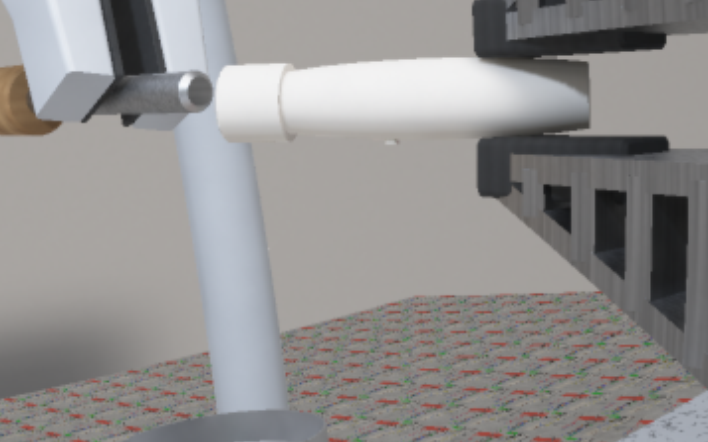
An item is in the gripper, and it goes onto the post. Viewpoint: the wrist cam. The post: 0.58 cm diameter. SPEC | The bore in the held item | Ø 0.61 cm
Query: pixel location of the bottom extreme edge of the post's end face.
(200, 106)
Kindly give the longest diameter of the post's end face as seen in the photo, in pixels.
30
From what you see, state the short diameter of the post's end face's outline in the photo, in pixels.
24
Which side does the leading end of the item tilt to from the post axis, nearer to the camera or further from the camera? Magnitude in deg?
33° nearer
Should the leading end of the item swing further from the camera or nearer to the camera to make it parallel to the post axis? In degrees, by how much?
33° further
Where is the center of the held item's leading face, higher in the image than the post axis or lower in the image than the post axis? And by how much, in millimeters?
2 mm lower
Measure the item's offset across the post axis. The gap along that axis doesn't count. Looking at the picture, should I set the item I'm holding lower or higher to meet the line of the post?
higher
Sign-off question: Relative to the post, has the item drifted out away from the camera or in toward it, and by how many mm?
Out away from the camera, 1 mm
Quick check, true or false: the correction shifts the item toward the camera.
True
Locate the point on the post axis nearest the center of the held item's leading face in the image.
(221, 90)
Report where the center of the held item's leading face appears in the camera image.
(228, 104)
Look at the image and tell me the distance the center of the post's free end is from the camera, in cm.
14.7 cm
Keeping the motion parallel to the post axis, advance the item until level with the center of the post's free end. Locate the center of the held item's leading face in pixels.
(206, 104)
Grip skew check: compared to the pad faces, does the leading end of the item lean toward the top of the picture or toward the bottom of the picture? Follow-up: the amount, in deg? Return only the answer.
0°
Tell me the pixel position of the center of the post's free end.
(199, 91)
